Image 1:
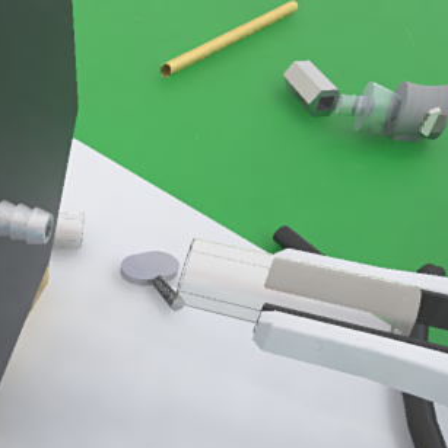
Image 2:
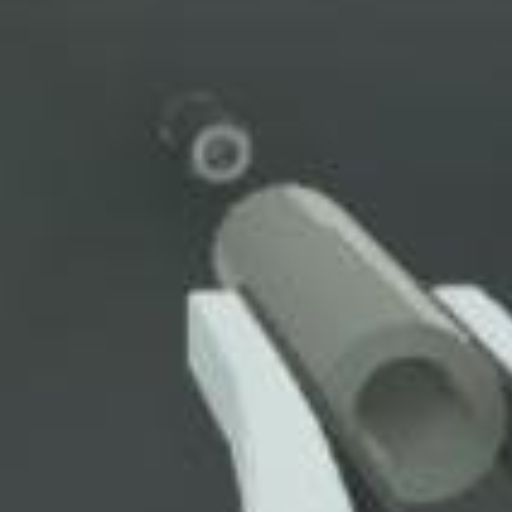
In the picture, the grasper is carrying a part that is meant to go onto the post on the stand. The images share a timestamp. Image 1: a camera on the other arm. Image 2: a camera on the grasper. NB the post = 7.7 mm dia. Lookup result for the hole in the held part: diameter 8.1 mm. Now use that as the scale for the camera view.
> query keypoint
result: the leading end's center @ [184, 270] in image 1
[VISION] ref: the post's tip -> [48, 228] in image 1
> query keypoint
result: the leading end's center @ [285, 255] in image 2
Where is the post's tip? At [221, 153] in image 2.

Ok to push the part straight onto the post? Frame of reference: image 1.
Not yet. Move the part 2.1 mm toward the top of the picture and 1.4 mm toward the viewer. Then slide it straight on.
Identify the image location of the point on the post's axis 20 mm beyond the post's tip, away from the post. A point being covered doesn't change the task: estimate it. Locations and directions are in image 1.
[147, 250]
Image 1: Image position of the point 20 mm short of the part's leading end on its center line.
[296, 297]
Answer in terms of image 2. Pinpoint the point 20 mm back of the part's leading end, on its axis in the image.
[346, 330]
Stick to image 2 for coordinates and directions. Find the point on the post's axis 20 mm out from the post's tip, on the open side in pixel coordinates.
[266, 204]
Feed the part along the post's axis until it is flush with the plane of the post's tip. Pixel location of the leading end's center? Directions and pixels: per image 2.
[220, 177]
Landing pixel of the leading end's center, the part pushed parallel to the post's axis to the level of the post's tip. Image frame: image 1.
[47, 239]
